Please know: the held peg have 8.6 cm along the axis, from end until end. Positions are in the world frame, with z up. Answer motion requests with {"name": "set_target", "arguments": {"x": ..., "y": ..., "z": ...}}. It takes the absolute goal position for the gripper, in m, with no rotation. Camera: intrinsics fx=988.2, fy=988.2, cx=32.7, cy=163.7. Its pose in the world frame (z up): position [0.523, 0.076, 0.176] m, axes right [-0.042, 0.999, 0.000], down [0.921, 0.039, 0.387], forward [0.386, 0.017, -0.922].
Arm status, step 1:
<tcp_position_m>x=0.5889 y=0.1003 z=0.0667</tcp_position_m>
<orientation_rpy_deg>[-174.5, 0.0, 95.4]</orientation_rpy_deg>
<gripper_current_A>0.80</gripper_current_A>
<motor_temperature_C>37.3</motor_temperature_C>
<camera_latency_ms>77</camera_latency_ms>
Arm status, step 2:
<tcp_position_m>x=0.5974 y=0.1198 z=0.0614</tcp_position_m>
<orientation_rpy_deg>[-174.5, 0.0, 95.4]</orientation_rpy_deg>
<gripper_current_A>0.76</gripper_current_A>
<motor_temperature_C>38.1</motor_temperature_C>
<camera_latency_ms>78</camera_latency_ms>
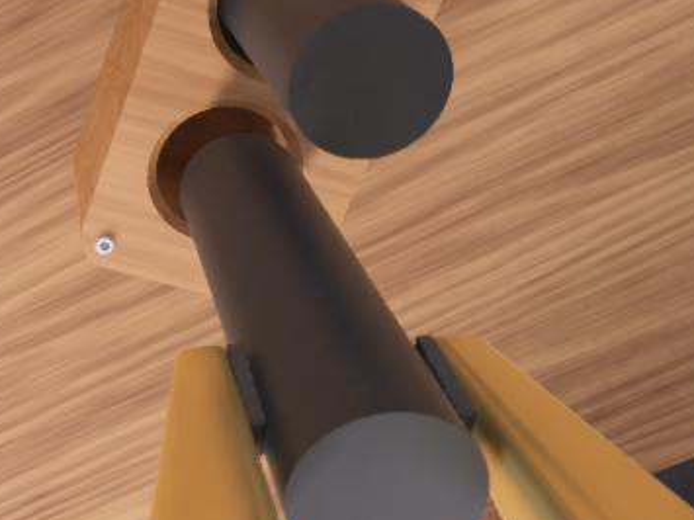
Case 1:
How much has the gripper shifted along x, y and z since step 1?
x=0.0085 y=0.0195 z=-0.0053
